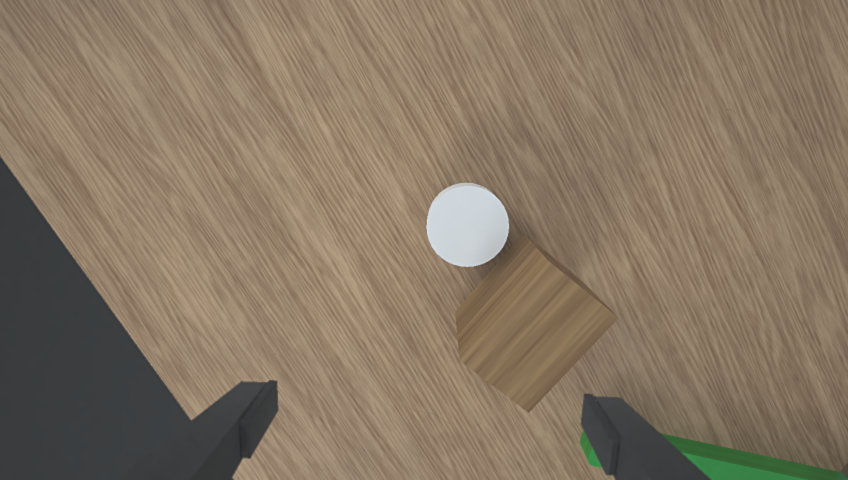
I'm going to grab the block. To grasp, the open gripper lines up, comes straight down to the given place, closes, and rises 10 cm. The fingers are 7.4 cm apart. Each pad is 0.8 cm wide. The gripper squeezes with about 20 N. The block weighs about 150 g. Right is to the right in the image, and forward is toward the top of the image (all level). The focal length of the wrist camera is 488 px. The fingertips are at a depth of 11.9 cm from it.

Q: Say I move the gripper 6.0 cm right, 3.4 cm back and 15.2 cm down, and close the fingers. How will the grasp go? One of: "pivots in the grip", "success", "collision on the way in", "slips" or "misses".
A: success
